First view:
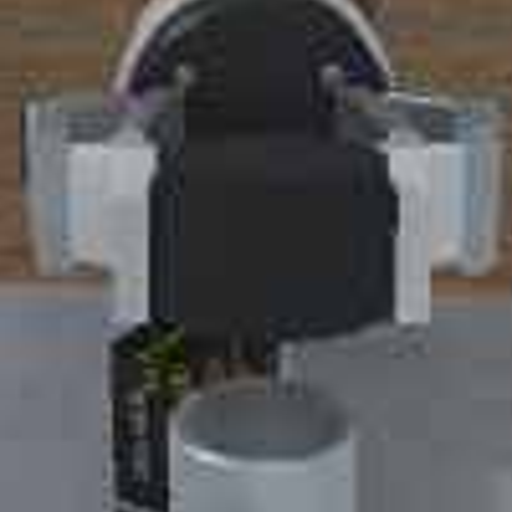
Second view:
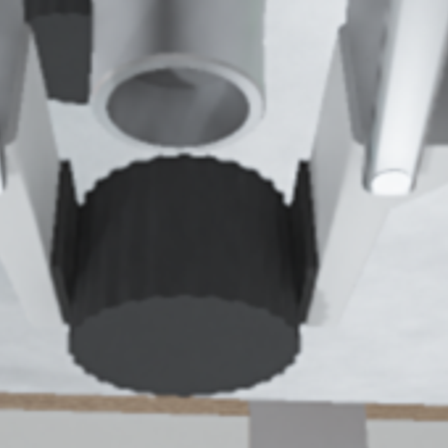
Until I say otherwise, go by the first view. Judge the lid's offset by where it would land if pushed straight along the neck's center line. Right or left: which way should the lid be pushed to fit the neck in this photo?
It should be pushed to the left.
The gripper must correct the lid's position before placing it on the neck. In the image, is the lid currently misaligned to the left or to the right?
To the right
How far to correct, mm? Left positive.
1.5 mm
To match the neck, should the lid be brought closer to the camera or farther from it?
Farther
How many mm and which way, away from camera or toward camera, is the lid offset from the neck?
2.1 mm toward the camera.
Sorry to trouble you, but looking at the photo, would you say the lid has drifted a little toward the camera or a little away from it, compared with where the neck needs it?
toward
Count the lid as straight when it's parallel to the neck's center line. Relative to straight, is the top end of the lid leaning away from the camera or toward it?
It leans 9 degrees away from the camera.
